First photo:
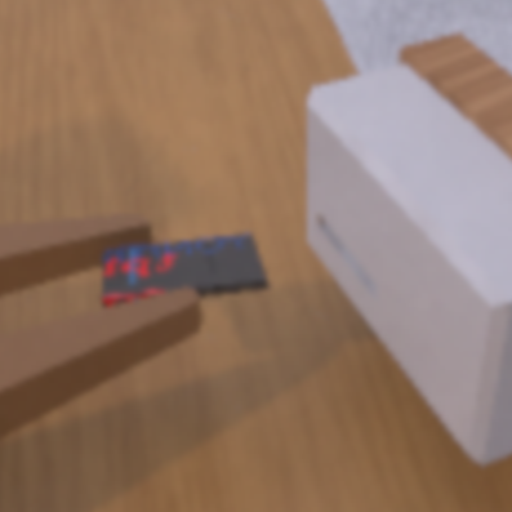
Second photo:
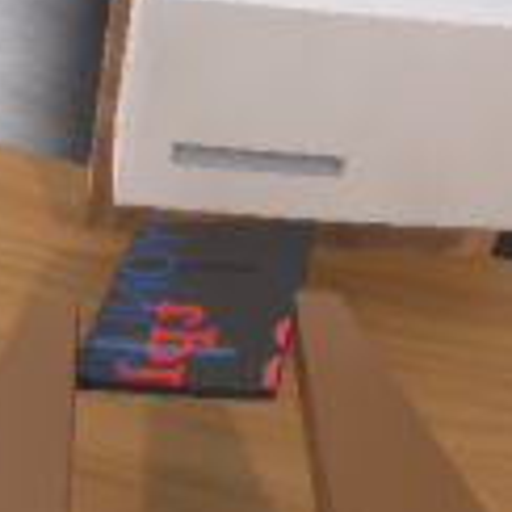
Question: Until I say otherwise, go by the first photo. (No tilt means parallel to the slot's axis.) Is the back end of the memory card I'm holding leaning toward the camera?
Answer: No.
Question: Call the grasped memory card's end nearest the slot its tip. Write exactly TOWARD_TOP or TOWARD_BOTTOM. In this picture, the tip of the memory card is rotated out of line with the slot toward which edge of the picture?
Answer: TOWARD_BOTTOM
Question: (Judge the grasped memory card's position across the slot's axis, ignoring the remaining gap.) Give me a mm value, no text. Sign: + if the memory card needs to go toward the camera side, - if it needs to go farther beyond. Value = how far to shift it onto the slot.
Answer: 4
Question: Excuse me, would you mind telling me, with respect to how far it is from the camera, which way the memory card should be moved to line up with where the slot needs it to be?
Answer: Nearer the camera
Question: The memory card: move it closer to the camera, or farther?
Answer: Closer
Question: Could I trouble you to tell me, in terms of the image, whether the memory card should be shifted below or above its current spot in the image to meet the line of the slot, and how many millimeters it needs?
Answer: Below, 4 mm
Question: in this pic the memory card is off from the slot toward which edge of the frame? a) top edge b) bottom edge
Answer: a
